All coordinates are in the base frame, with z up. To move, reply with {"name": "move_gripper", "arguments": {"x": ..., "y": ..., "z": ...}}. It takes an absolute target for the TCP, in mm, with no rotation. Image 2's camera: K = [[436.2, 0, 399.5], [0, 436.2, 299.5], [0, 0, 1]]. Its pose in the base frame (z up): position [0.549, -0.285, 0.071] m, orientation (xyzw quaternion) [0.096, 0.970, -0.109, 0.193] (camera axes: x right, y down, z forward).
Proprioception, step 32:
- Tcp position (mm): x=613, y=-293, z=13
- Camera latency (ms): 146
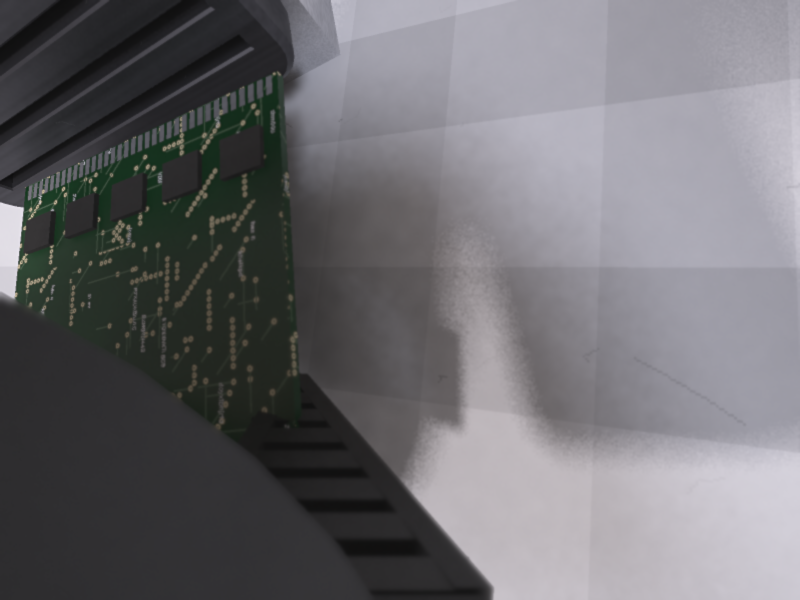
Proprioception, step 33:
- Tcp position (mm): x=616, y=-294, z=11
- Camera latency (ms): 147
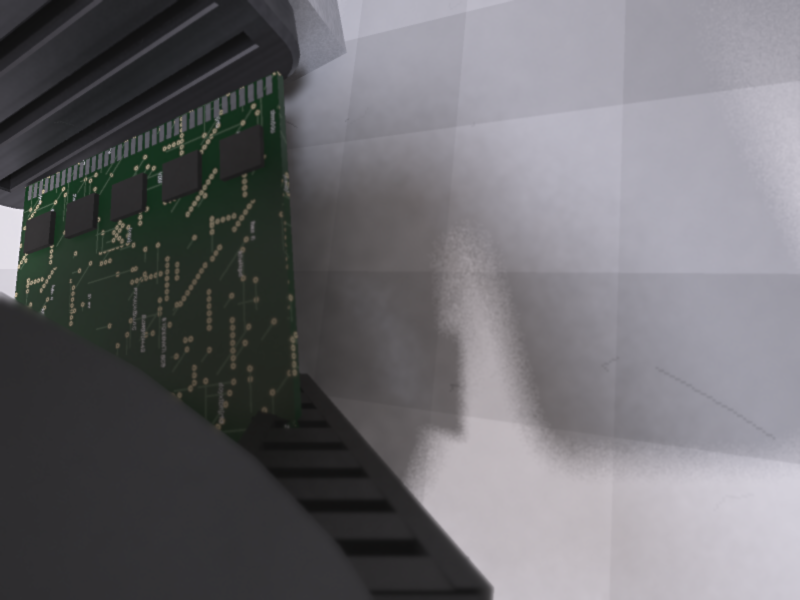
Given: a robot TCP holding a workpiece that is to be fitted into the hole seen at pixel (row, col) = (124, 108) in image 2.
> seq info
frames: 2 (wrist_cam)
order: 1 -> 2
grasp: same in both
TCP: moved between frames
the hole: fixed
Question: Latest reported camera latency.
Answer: 147 ms
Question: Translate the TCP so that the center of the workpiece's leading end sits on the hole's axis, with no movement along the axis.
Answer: {"name": "move_gripper", "arguments": {"x": 620, "y": -294, "z": 14}}
